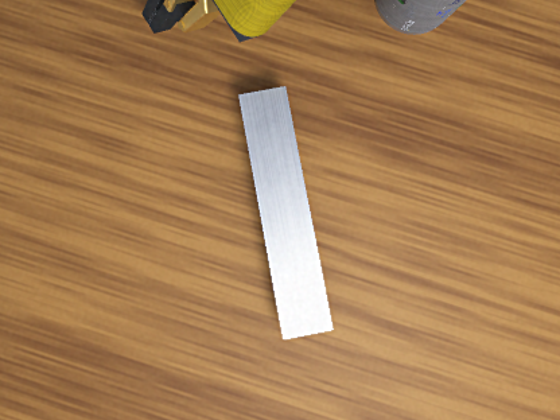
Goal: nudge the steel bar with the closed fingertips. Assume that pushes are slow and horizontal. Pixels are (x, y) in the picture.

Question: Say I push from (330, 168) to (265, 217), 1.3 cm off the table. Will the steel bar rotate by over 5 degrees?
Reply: Yes.
